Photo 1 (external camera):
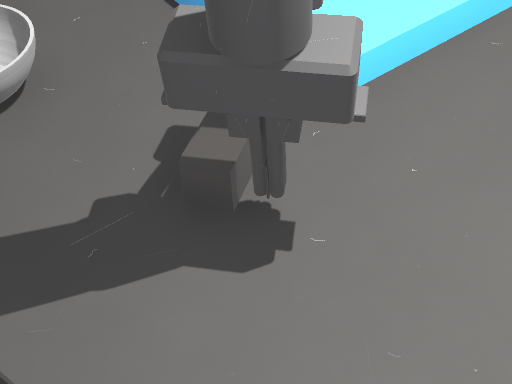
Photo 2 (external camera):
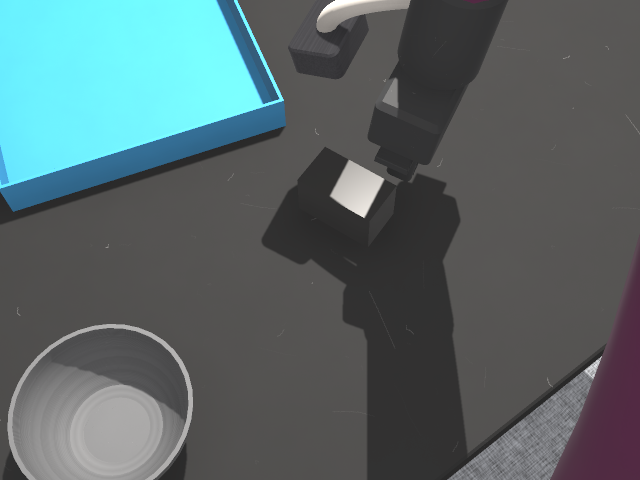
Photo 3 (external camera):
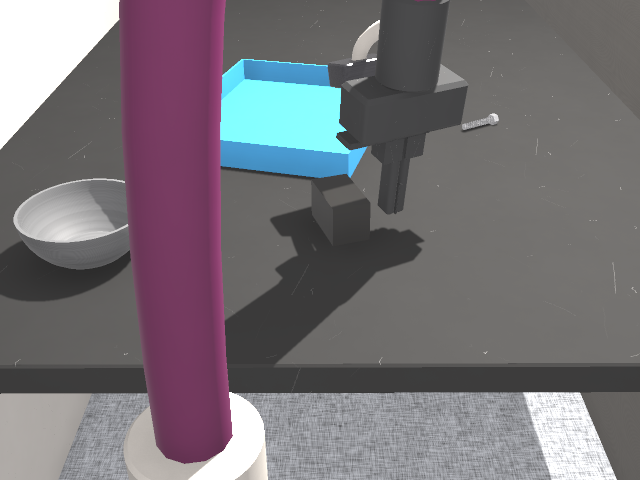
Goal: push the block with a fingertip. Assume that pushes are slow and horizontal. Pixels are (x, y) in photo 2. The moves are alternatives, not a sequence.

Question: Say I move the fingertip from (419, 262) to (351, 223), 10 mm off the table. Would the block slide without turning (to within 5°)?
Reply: No

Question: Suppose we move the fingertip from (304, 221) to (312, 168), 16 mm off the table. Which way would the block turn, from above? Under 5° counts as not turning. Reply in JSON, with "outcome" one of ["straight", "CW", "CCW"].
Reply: {"outcome": "CW"}

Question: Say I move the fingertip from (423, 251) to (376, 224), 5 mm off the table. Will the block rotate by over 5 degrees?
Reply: No

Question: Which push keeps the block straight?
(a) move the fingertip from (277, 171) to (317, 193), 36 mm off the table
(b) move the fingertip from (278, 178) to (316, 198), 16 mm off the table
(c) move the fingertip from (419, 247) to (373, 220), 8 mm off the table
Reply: (c)

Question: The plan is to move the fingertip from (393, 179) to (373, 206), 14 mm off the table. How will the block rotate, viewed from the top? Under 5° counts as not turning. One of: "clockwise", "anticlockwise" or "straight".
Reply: clockwise

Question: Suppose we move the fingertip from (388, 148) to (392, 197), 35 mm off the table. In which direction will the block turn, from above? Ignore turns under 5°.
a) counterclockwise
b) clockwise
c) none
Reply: b

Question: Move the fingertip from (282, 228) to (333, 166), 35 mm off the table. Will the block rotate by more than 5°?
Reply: Yes.
